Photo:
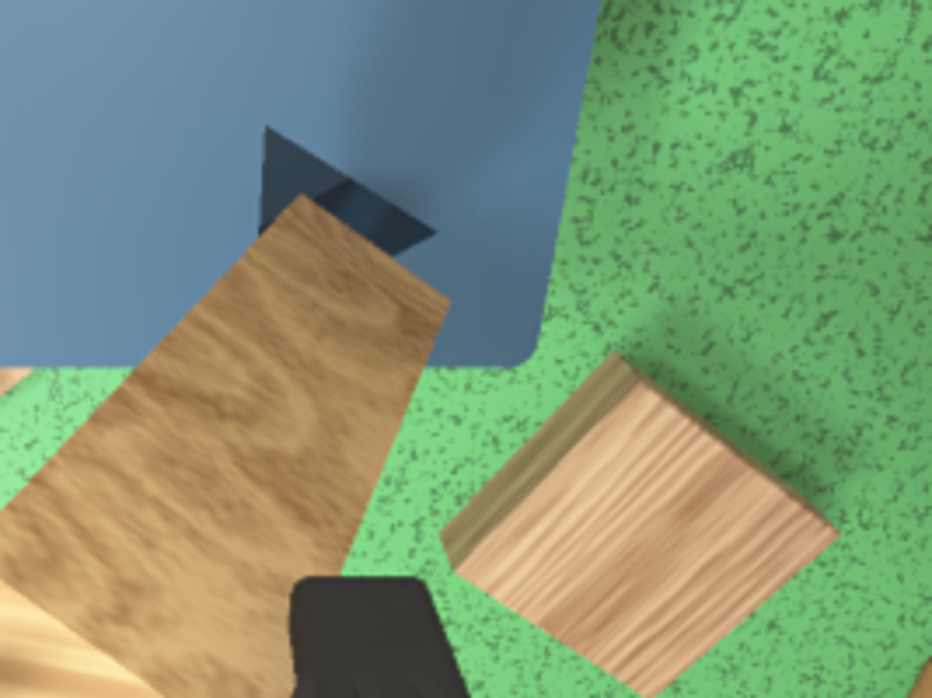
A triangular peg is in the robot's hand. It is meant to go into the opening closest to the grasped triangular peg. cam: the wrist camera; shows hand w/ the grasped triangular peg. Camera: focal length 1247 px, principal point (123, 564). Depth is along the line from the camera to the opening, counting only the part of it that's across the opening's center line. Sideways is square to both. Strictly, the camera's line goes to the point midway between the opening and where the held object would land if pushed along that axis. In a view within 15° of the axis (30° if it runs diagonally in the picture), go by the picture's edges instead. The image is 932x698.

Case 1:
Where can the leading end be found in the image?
(345, 289)
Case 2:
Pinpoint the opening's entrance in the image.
(318, 232)
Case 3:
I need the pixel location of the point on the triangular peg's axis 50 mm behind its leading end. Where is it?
(252, 432)
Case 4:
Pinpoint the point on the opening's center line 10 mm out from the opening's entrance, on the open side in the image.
(328, 253)
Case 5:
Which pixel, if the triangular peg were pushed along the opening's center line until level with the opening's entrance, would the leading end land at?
(329, 254)
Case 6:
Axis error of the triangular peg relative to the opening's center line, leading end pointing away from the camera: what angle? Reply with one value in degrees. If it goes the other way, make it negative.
10
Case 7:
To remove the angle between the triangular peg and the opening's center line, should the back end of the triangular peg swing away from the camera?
yes
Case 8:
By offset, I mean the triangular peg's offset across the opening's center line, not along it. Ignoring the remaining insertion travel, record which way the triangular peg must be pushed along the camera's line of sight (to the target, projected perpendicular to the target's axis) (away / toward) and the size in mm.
Toward, 4 mm
